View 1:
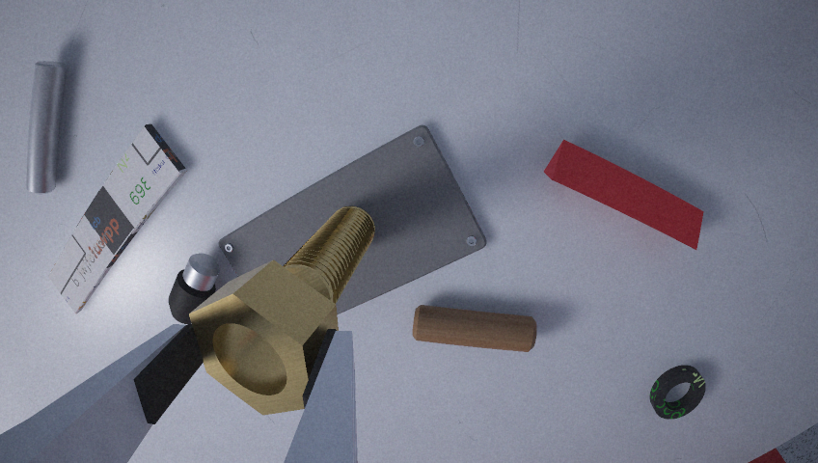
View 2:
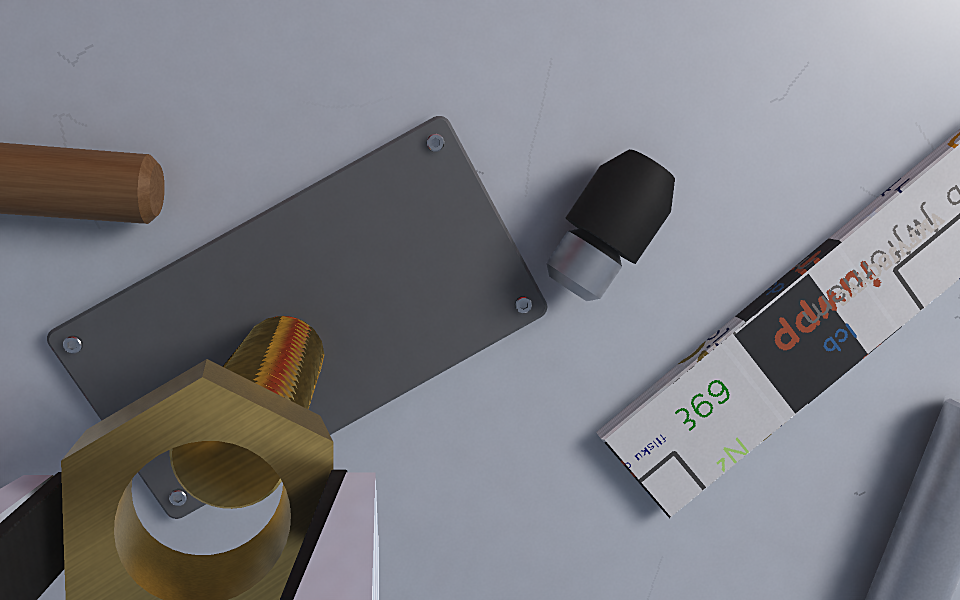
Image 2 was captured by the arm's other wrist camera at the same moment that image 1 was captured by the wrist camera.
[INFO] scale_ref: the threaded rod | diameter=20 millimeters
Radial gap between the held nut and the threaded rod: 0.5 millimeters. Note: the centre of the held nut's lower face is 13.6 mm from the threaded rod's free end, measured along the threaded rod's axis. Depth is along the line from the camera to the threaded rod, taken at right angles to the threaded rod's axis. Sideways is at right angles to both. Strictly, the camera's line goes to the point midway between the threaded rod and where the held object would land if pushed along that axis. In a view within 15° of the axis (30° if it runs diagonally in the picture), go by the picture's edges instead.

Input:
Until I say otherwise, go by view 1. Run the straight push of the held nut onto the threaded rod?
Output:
Not yet. Swing the held nut's back end 5° right and 12° closer to the camera, pivoting on its leading end. Shift the held nut 0.6 mm left and 0.6 mm closer to the camera. Then slide it straight on.
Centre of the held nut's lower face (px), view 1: (284,322)
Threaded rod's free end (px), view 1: (300,297)
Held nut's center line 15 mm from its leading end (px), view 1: (252,356)
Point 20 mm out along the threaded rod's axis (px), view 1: (274,331)
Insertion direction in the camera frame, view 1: [0.11, -0.30, 0.95]
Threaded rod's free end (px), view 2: (229,455)
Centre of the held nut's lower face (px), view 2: (209,484)
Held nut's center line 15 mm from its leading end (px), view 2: (205,518)
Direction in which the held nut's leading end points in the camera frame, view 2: [-0.29, -0.06, 0.95]
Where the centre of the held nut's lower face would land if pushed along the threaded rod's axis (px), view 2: (228,450)
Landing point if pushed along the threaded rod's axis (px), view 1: (300,299)
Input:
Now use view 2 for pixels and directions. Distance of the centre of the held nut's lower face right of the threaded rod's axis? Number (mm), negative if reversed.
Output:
-0.5
